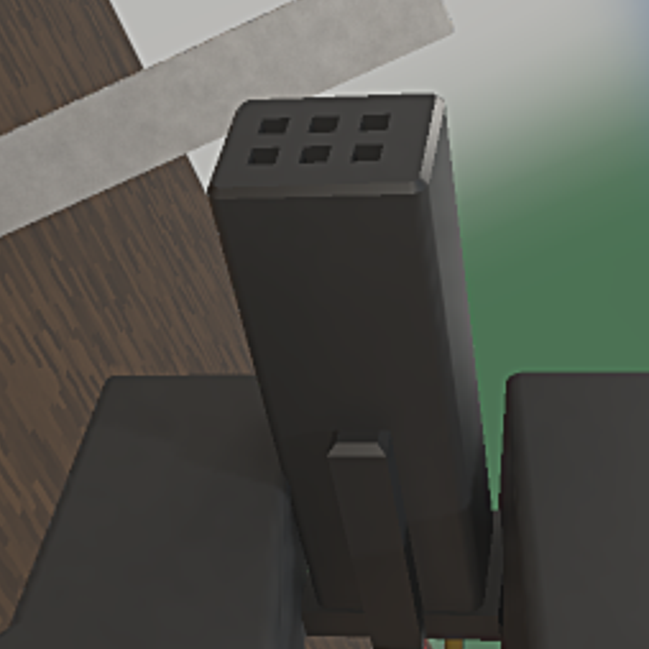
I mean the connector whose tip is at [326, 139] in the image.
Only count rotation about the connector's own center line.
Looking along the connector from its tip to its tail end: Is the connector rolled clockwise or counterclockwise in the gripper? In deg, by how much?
8 deg clockwise
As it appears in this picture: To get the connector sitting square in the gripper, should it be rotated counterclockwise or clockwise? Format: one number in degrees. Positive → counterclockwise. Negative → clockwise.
8
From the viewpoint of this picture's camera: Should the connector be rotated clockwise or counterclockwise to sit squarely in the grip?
counterclockwise
